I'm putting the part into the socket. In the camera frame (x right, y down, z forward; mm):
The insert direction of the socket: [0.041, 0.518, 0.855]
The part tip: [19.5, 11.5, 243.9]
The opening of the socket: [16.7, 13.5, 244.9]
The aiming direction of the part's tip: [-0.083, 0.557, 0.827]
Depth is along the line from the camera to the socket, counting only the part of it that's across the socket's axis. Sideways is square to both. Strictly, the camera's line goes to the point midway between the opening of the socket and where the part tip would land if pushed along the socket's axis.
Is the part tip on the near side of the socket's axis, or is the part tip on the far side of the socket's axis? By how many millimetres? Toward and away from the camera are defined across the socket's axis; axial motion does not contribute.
far side, 1.5 mm
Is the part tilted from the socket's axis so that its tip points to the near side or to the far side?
near side
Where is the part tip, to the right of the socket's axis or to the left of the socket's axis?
right
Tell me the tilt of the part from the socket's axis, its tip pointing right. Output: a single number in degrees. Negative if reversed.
-7
